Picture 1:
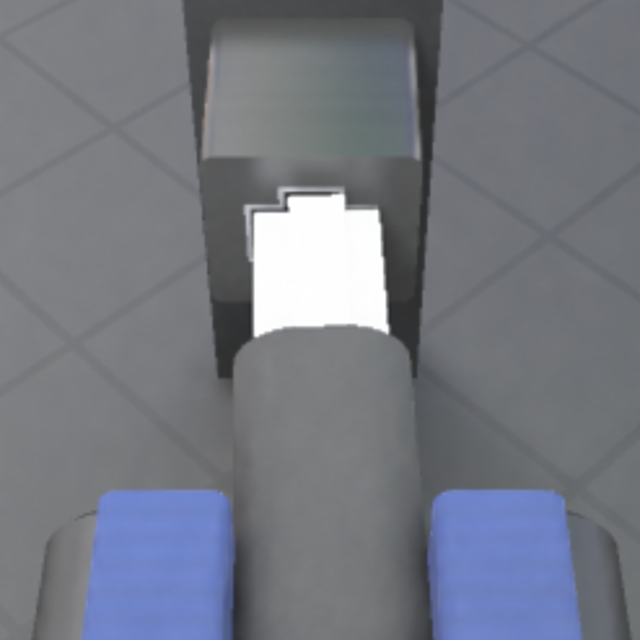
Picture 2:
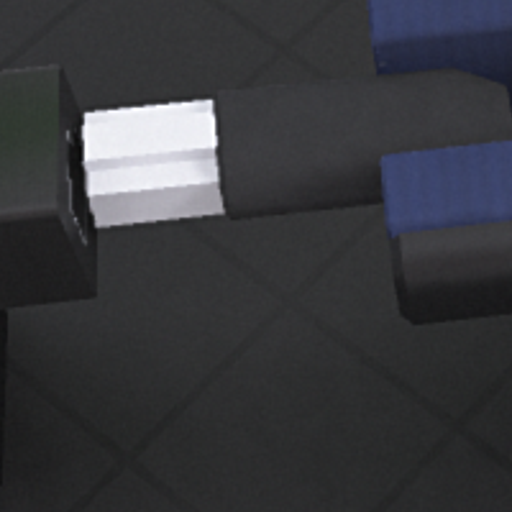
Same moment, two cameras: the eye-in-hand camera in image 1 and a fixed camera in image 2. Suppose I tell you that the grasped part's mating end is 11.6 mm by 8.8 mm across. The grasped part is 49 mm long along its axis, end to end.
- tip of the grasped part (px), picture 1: (316, 233)
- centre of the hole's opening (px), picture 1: (312, 233)
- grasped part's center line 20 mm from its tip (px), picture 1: (323, 406)
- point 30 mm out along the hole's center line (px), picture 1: (308, 488)
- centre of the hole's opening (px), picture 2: (78, 182)
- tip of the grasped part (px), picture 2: (89, 170)
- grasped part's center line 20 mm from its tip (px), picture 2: (263, 151)
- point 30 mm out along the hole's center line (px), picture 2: (336, 153)
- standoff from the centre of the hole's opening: 2 mm
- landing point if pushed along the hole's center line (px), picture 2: (75, 171)
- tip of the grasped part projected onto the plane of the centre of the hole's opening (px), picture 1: (316, 221)
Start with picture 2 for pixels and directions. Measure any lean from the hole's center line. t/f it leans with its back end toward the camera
false
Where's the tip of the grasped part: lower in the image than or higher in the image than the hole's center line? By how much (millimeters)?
1 mm higher
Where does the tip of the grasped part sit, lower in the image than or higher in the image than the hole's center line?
higher
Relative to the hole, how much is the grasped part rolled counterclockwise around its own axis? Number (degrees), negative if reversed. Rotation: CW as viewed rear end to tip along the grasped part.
0
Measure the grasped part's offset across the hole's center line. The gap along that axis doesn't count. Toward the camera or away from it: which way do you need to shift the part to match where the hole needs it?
Away
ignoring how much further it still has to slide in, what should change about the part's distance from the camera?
make it farther
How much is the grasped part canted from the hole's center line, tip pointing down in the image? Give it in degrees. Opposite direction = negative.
0
